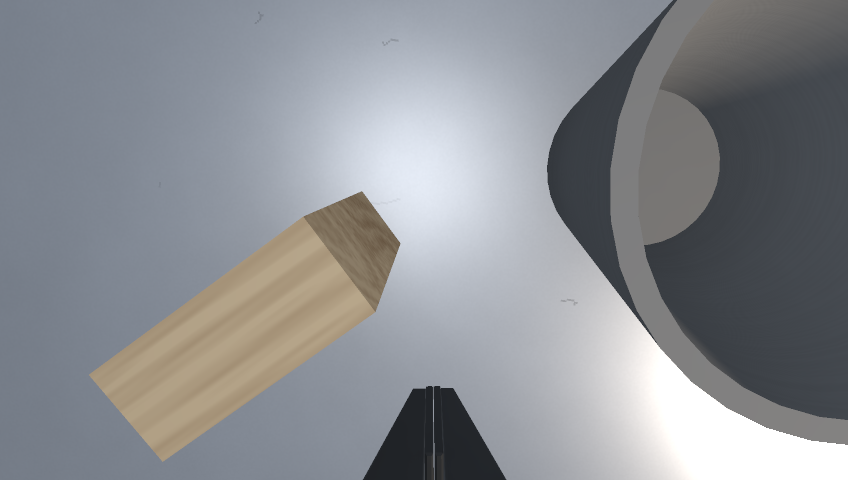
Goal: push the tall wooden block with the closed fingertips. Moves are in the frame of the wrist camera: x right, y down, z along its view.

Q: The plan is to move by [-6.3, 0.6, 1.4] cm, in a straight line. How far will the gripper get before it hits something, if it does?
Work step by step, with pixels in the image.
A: Path of the gripper's tip: [433, 415] to [214, 419]
Height above the table: 2.1 cm to 0.9 cm
Nothing is in the way.
Answer: All the way
